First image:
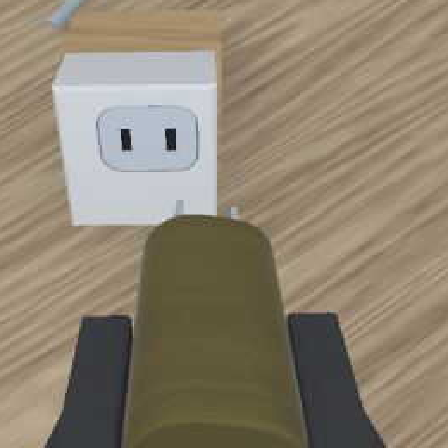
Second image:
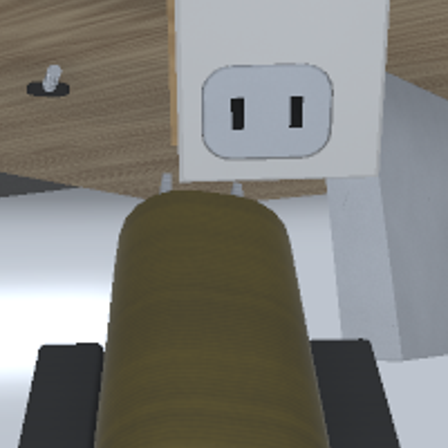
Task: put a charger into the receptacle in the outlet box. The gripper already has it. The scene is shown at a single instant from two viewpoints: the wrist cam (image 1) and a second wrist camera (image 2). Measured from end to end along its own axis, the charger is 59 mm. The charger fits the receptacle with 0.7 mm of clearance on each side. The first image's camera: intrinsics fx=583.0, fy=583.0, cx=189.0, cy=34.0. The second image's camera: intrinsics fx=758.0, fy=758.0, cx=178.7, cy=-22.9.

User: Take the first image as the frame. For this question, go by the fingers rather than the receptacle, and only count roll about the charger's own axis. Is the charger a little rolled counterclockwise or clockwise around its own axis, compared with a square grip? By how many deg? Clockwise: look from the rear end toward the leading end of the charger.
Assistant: clockwise, 10 degrees
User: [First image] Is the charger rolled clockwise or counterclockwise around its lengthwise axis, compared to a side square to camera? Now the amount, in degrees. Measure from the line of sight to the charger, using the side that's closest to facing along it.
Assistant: clockwise, 11 degrees
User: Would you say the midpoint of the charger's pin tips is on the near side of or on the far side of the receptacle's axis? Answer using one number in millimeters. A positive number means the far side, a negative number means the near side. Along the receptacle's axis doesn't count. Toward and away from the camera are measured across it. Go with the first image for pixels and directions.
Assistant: -1.3
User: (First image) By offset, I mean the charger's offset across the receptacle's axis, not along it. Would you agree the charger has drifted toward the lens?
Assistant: Yes
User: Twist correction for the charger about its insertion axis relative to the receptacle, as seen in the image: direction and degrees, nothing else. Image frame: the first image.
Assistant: counterclockwise 10°
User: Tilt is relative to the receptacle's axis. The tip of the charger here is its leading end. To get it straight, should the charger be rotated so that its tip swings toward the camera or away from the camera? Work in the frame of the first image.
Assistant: Toward the camera
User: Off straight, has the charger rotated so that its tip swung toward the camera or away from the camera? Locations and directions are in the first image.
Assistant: Away from the camera
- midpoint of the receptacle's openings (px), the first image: (148,139)
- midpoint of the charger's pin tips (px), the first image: (204,213)
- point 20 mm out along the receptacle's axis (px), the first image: (142,187)
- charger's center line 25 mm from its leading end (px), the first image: (207,296)
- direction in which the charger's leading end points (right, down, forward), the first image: [0.00, -0.37, 0.93]
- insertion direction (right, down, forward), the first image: [0.01, -0.44, 0.90]
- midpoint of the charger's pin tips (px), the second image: (199,191)
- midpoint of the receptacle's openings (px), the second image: (267,113)
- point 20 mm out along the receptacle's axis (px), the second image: (279,162)
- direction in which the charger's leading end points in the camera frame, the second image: [0.00, -0.37, 0.93]
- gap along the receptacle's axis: 29.1 mm
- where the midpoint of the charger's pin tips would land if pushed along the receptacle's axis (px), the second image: (194,114)
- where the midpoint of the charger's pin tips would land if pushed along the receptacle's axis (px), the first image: (203,139)
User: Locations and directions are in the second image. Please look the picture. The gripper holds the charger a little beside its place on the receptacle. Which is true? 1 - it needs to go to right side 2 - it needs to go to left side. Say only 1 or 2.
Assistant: 1
